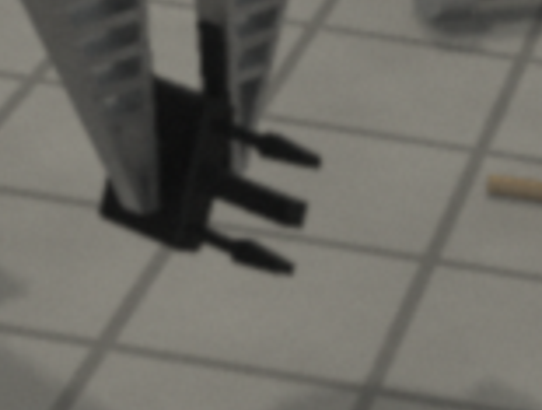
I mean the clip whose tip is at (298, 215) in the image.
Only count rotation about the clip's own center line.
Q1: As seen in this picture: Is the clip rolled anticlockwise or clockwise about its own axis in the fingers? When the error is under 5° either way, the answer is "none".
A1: clockwise
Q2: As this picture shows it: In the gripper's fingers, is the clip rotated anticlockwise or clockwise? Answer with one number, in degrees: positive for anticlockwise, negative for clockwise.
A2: -24.0
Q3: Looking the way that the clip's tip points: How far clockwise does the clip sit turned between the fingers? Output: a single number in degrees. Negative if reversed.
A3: -24.0
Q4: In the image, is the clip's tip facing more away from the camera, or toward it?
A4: toward
